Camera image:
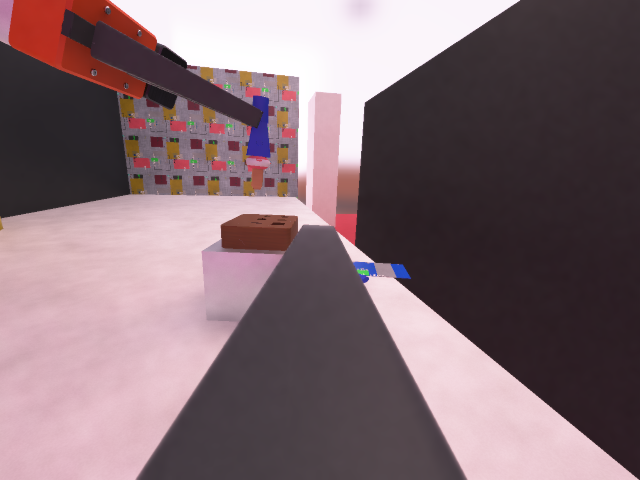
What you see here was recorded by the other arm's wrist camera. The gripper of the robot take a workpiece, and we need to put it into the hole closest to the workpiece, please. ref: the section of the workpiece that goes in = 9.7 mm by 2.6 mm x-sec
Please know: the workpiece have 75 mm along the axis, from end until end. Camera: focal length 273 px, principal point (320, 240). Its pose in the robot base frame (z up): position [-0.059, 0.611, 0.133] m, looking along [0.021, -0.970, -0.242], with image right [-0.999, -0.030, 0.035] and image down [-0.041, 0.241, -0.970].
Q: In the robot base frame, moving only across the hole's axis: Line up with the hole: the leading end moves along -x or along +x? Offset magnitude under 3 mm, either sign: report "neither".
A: neither
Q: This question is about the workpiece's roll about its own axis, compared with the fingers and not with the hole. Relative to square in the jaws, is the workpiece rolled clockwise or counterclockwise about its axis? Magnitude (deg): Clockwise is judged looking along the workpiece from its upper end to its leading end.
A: Can't tell exactly from this view: probably between 3° counterclockwise and 45° counterclockwise. A closer look or another angle would help.
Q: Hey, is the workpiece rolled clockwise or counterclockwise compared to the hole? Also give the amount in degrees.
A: Can't tell exactly from this view: somewhere between 8° counterclockwise and 50° counterclockwise. I'd look again from closer, or from another side.
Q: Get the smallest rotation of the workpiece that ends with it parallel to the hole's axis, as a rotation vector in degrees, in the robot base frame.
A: [0, 4, 0]
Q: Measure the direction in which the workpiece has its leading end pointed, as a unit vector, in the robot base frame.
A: [0.07, 0.01, -1.00]
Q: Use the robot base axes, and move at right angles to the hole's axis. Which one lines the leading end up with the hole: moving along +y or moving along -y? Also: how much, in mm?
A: Hard to tell from this view: somewhere between 6 mm -y and 7 mm +y. A closer look or another angle would help.
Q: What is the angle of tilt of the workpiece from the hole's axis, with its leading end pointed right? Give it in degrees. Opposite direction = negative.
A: -4
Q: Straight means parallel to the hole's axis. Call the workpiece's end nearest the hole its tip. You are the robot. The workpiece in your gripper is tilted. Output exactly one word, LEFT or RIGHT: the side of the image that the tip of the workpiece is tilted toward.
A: LEFT
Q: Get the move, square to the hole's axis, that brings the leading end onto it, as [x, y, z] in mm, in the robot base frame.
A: [-0.4, 4.8, 0.0]
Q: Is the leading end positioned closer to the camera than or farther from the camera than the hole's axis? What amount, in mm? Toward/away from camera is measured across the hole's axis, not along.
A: Hard to tell from this view: probably between 10 mm closer and 10 mm farther. I'd look again from closer, or from another side.
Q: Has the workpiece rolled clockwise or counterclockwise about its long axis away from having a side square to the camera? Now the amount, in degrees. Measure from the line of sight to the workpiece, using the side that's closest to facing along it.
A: Hard to tell from this view: somewhere between 19° clockwise and 23° counterclockwise. I'd look again from closer, or from another side.
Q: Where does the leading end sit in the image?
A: (256, 189)
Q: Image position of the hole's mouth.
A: (256, 222)
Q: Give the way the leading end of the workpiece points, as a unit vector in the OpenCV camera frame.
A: [-0.10, 0.97, 0.24]
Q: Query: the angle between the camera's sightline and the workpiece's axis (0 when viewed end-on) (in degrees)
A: 85
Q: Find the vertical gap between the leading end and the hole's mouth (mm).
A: 29
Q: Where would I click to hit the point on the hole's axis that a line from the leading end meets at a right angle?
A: (255, 189)
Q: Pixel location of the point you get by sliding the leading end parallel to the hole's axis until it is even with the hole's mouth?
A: (257, 222)
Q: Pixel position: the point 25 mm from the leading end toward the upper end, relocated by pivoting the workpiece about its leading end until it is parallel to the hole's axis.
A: (256, 160)
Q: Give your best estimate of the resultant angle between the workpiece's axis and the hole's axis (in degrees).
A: 4
